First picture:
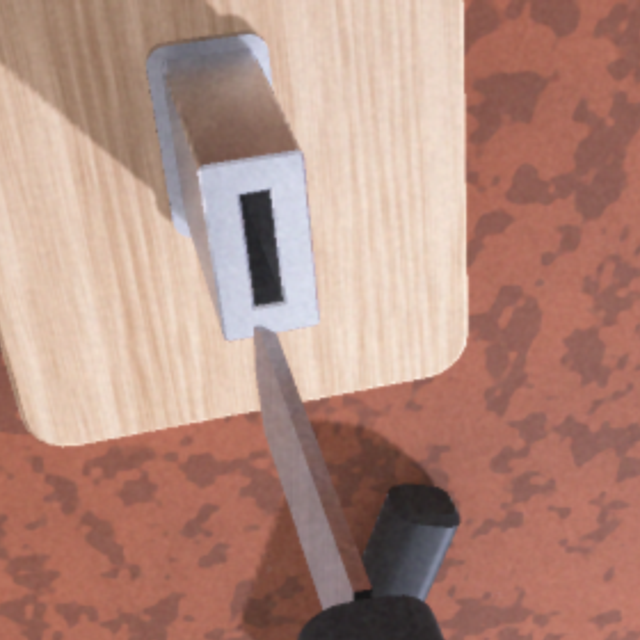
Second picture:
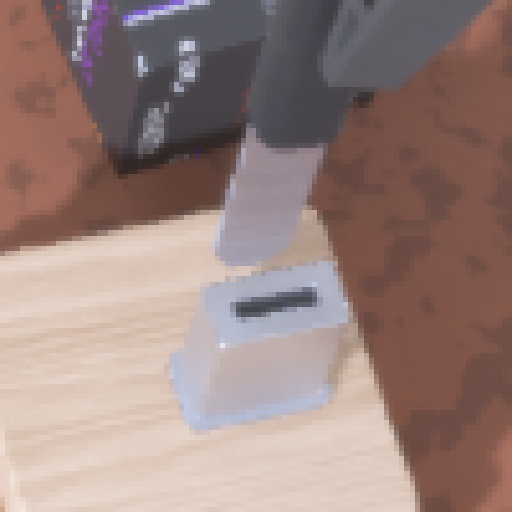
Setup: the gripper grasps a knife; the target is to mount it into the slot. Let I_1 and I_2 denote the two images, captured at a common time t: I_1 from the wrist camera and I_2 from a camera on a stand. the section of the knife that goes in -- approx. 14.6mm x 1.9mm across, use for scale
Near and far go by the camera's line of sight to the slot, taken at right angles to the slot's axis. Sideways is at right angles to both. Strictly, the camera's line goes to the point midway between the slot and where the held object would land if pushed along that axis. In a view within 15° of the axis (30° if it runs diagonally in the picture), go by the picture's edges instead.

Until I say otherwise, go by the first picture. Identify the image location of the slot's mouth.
(262, 251)
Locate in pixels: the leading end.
(258, 349)
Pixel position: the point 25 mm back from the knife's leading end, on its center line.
(298, 465)
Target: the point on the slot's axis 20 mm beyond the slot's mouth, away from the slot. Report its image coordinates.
(294, 331)
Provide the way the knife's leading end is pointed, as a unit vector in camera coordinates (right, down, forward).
[-0.27, -0.64, 0.71]
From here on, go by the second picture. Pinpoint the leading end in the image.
(245, 263)
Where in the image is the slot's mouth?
(276, 302)
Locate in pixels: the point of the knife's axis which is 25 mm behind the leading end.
(266, 200)
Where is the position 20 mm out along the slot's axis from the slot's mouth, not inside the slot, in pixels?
(293, 253)
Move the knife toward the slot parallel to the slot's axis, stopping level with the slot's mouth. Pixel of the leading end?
(236, 292)
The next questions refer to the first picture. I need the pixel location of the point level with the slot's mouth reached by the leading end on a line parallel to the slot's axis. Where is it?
(241, 301)
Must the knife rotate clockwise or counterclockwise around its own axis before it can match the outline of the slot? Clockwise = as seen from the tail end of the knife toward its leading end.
counterclockwise
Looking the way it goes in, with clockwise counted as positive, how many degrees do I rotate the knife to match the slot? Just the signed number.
-5
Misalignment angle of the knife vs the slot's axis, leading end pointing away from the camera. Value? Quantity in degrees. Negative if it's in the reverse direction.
0
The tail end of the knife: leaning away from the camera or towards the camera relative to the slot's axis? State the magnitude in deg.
0°
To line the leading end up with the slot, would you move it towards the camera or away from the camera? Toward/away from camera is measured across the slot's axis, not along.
towards
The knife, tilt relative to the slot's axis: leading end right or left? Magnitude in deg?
0°
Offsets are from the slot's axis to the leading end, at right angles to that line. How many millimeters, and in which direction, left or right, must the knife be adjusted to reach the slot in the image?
5.0 mm, right
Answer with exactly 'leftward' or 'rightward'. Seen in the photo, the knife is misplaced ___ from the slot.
leftward
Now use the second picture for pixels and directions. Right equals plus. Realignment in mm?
7.9 mm
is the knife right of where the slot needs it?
no
